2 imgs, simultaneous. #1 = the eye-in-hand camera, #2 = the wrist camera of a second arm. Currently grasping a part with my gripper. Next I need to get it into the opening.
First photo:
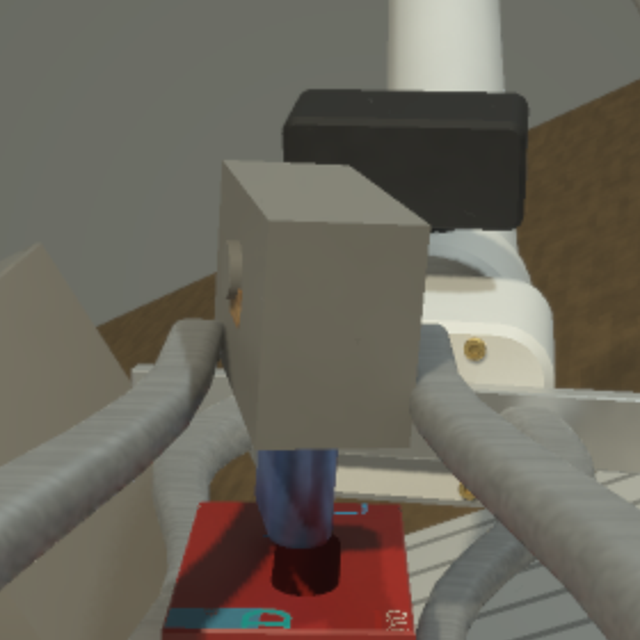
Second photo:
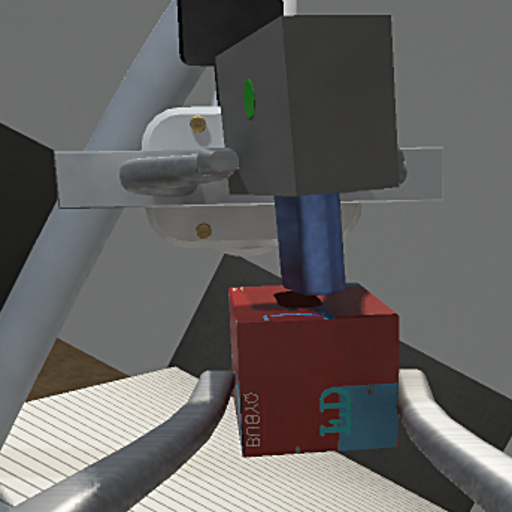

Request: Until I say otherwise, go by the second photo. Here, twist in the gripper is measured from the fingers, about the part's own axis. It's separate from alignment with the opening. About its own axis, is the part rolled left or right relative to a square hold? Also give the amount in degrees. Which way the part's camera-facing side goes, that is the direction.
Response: right, 12°
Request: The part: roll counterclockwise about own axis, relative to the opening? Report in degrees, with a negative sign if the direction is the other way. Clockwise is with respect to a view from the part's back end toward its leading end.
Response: 13
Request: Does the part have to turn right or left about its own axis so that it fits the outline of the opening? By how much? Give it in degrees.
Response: left, 13°
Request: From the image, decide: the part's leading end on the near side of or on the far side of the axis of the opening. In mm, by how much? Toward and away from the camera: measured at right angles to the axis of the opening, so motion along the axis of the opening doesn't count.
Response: near side, 6.2 mm
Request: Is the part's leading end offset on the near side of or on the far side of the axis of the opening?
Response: near side
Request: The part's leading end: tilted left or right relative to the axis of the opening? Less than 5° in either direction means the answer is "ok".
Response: ok
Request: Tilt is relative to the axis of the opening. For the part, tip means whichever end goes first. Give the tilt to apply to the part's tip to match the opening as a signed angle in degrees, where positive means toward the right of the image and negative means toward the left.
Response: -3°
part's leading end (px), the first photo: [291, 517]
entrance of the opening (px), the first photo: [306, 560]
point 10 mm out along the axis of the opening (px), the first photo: [307, 486]
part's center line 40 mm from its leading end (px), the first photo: [312, 215]
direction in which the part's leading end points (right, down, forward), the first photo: [-0.08, 0.97, 0.25]
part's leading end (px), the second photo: [313, 288]
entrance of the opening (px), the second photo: [297, 299]
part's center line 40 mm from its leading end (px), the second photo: [294, 58]
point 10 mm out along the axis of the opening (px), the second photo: [296, 247]
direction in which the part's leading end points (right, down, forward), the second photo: [0.07, 0.96, 0.26]
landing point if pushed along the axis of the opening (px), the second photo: [313, 304]
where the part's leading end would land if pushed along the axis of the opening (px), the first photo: [291, 538]
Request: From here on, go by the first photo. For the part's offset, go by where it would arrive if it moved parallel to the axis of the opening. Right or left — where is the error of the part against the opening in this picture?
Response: Left
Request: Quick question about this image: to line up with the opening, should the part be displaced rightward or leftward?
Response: It should be displaced rightward.
